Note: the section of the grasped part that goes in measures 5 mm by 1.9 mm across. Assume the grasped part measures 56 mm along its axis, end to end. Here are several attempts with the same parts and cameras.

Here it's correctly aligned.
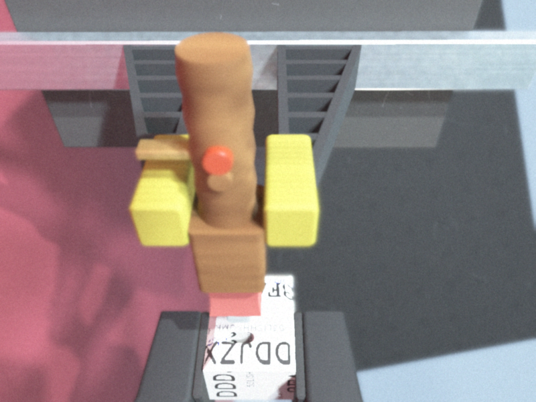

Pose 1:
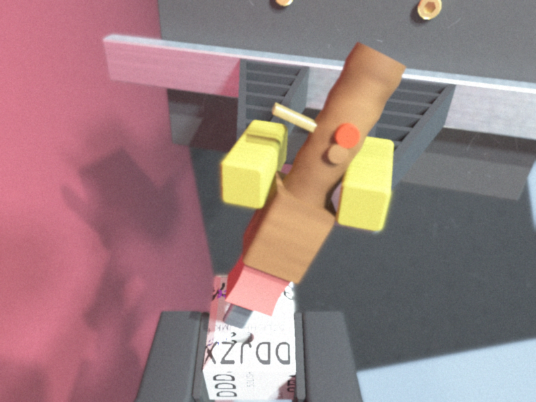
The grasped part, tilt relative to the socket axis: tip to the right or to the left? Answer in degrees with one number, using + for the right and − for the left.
-27.9

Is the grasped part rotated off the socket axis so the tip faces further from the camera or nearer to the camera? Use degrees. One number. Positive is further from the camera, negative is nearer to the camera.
-14.9

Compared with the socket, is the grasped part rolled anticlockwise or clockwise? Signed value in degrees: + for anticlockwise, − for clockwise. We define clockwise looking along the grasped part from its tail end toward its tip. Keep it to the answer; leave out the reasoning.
-2.1

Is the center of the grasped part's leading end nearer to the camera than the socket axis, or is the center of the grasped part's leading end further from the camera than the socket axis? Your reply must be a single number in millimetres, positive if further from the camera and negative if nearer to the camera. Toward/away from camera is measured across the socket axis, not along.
-1.0

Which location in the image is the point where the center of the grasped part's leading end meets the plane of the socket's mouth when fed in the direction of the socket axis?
(235, 341)

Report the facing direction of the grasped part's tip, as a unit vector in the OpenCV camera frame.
[-0.42, 0.83, 0.37]

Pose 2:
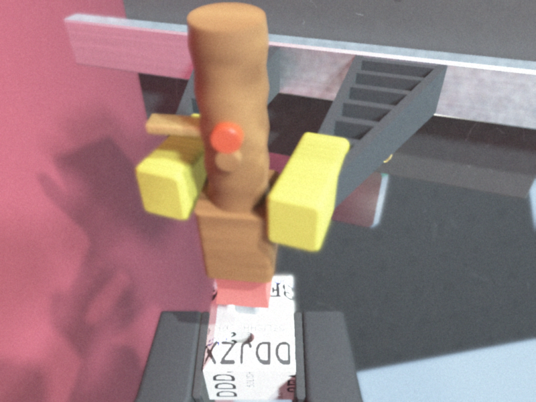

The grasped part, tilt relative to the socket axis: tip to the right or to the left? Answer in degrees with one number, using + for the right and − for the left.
0.0

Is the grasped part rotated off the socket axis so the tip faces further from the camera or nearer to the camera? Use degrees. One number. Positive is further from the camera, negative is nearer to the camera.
0.0

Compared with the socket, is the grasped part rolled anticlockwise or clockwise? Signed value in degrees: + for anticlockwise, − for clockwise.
-6.1

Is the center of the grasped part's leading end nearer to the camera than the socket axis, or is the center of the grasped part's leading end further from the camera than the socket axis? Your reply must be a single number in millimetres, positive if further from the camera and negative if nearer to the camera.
-0.3

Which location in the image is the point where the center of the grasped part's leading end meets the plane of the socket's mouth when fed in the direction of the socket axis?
(249, 336)

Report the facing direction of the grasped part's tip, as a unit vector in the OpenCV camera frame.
[0.01, 0.73, 0.68]

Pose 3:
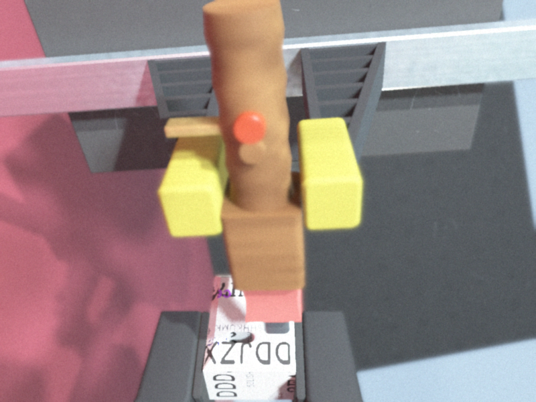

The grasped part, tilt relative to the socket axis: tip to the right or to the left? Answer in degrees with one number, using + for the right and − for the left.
3.9

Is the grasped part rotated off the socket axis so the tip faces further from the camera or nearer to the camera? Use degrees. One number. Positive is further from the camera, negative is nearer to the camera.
-6.9

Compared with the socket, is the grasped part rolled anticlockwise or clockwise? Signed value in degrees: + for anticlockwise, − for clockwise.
-2.0

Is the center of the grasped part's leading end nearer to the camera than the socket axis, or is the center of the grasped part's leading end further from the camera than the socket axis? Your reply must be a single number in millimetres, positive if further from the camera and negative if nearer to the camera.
-5.5

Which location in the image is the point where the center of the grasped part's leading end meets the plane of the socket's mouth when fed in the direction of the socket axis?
(276, 359)

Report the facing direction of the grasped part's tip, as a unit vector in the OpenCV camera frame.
[0.08, 0.80, 0.59]
